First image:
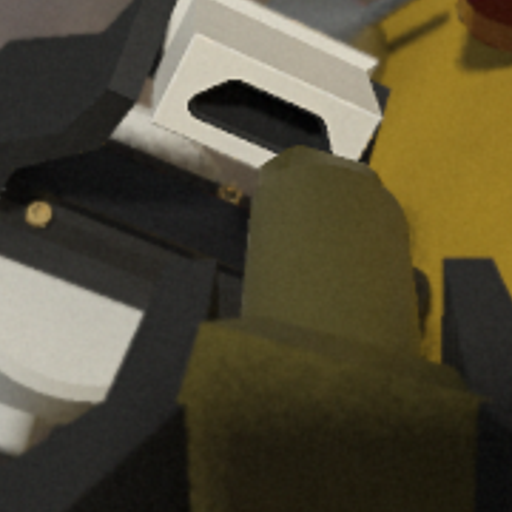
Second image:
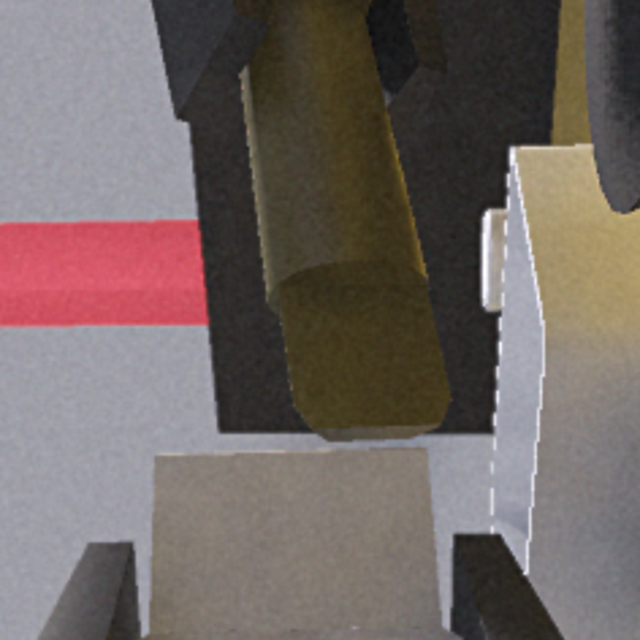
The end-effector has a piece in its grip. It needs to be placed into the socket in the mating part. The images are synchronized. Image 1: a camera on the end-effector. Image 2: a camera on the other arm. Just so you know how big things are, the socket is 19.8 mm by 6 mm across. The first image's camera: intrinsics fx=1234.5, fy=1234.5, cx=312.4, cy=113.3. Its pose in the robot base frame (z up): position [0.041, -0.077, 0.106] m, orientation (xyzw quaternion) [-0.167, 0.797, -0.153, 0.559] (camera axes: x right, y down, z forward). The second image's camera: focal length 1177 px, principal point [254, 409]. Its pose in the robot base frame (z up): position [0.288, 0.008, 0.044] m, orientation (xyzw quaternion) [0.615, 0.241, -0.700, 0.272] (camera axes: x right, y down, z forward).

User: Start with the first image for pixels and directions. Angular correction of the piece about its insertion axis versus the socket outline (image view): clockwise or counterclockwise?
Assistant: clockwise
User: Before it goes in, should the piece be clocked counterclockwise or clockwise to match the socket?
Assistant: clockwise
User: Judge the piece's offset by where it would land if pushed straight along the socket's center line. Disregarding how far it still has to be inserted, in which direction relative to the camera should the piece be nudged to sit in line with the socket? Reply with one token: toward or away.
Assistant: toward
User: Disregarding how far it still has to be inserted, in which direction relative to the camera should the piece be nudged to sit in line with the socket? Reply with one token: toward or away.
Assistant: toward
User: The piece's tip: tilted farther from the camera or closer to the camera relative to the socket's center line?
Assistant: Farther
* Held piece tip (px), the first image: [328, 165]
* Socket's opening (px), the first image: [267, 121]
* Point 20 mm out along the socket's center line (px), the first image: [275, 184]
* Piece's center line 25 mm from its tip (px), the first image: [329, 245]
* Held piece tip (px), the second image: [373, 433]
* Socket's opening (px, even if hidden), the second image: [291, 476]
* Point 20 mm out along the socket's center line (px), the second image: [286, 318]
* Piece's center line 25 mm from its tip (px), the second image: [340, 246]
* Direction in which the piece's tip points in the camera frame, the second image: [0.11, 0.88, -0.46]
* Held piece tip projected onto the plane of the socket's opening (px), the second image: [376, 472]
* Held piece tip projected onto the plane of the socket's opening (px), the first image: [325, 151]
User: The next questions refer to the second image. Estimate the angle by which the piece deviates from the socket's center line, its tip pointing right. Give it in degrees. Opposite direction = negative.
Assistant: 6
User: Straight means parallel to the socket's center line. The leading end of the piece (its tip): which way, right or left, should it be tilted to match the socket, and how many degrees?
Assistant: Left, 6°
